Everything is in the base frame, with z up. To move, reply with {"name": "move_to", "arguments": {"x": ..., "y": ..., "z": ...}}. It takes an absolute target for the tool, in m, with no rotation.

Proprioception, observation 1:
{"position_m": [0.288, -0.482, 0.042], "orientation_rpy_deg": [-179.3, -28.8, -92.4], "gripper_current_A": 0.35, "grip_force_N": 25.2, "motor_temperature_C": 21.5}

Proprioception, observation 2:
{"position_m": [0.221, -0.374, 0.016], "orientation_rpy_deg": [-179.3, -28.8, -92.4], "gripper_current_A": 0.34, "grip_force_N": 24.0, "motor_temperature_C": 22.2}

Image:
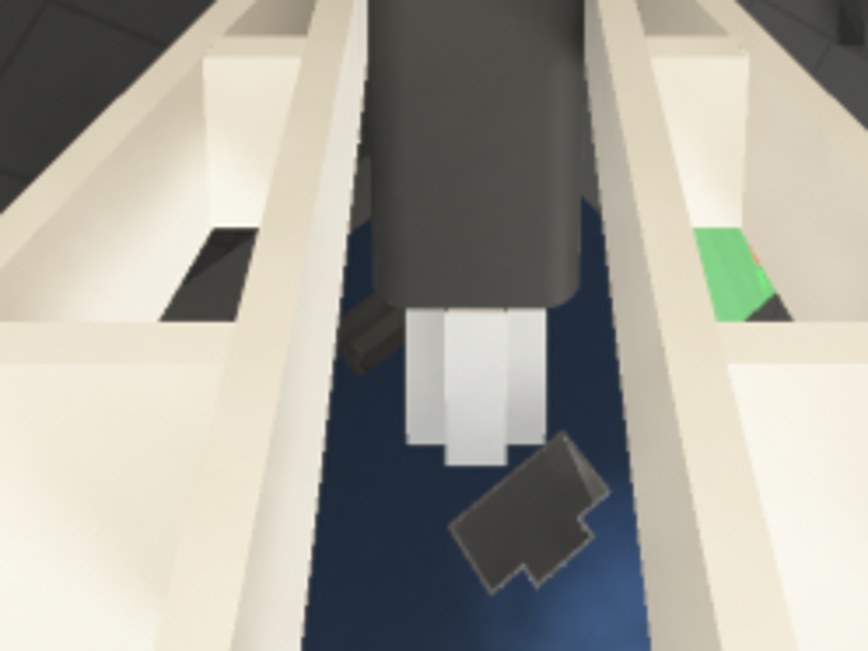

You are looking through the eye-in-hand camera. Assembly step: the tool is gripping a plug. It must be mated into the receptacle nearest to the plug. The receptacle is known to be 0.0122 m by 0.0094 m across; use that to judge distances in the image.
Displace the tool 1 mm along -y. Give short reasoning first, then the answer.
Now at [0.221, -0.374, 0.016]
Move by [0.000, -0.001, 0.000]
x: 0.221 + 0.000 = 0.221
y: -0.374 - 0.001 = -0.375
z: 0.016 + 0.000 = 0.016
Answer: {"name": "move_to", "arguments": {"x": 0.221, "y": -0.375, "z": 0.016}}
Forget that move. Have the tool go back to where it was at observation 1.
{"name": "move_to", "arguments": {"x": 0.288, "y": -0.482, "z": 0.042}}
